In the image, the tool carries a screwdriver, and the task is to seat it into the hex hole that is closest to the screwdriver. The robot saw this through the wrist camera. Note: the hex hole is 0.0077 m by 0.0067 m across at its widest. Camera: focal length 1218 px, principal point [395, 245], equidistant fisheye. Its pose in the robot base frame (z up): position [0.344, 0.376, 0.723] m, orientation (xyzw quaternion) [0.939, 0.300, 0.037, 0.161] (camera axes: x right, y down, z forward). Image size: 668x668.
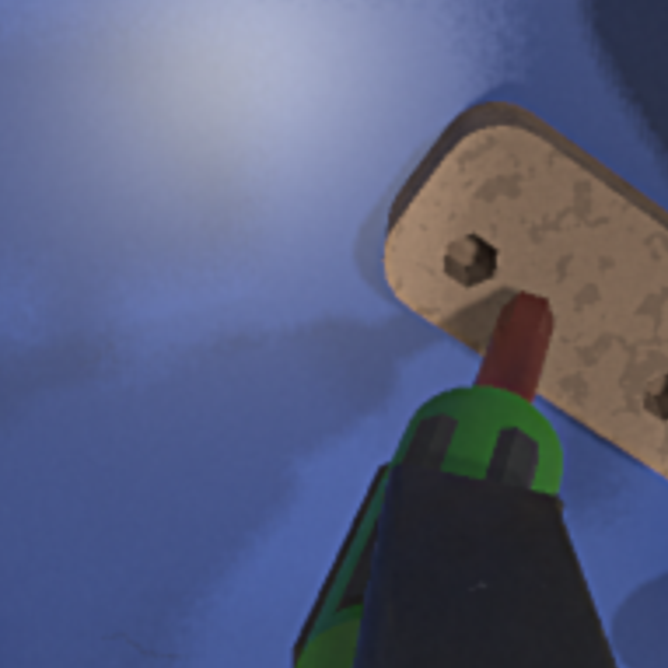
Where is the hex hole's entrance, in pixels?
[470, 260]

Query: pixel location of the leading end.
[528, 314]

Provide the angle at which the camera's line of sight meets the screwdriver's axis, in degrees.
26 deg

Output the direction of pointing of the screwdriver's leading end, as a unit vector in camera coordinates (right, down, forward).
[0.23, -0.36, 0.90]

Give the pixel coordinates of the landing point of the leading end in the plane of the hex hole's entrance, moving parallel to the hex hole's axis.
[525, 297]

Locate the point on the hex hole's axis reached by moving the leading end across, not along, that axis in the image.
[471, 276]

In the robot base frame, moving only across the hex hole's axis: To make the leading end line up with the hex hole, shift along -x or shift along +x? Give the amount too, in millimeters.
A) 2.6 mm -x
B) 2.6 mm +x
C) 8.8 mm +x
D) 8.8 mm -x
D

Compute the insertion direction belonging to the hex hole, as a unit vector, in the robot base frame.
[0.00, 0.00, -1.00]

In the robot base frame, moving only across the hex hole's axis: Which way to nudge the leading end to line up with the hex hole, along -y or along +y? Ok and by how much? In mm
-y, 0.1 mm

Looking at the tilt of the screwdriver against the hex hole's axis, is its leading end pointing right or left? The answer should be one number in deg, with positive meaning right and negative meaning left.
12

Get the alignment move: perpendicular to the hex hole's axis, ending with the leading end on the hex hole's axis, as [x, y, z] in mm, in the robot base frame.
[-8.8, -0.1, 0.0]

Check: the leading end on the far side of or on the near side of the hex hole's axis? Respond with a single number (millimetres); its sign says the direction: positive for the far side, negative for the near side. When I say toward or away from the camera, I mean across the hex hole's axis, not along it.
6.1

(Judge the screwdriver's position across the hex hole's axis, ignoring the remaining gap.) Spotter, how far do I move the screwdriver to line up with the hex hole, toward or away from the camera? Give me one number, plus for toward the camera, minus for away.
+6.1 mm

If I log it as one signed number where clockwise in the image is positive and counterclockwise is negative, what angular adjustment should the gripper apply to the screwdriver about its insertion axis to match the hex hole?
22°

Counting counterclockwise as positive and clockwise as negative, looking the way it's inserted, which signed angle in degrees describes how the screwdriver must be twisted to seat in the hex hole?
-22°

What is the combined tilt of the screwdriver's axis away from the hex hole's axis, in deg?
12 deg
